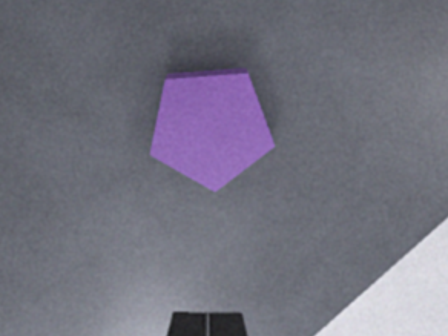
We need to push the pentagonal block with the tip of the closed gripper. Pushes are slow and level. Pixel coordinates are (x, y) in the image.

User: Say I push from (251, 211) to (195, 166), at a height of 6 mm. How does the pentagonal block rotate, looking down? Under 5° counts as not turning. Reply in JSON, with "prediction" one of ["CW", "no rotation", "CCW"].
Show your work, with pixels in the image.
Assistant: In the image, it goes mostly left.
The center of mass is at (210, 127).
The push's line passes below the center of mass.
Pushing left, below the center of mass, turns it clockwise.
Answer: {"prediction": "CW"}
